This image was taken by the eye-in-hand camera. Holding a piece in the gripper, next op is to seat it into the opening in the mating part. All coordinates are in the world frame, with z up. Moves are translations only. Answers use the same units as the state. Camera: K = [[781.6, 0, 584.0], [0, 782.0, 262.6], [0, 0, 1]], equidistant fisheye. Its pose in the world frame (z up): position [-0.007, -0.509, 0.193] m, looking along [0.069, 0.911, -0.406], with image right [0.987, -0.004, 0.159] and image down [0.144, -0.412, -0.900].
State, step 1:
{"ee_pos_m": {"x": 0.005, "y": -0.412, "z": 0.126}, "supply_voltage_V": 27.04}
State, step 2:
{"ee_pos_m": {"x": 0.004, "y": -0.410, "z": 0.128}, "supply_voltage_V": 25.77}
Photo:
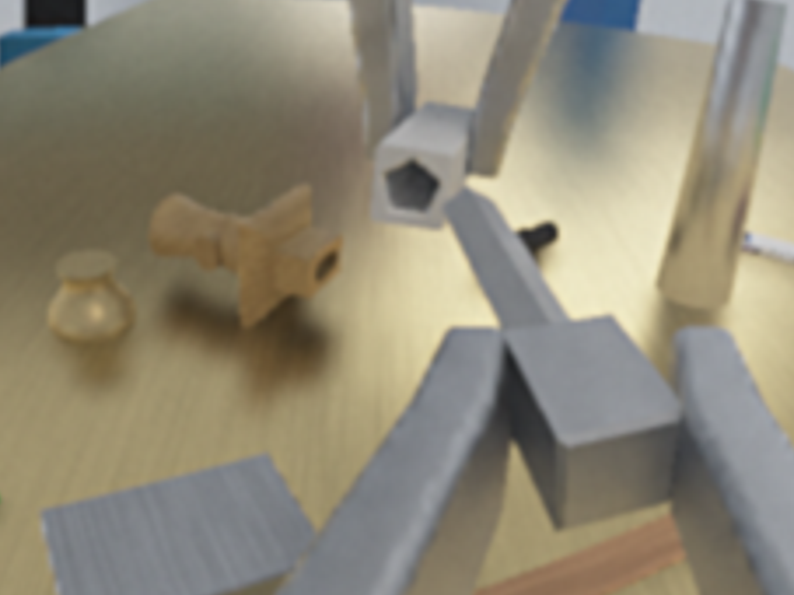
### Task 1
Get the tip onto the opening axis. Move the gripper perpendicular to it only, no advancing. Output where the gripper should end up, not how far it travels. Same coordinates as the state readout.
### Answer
{"x": -0.011, "y": -0.410, "z": 0.127}
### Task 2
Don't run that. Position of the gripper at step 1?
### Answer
{"x": 0.005, "y": -0.412, "z": 0.126}
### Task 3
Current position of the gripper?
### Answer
{"x": 0.004, "y": -0.410, "z": 0.128}
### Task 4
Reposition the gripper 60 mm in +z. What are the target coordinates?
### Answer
{"x": 0.004, "y": -0.410, "z": 0.188}
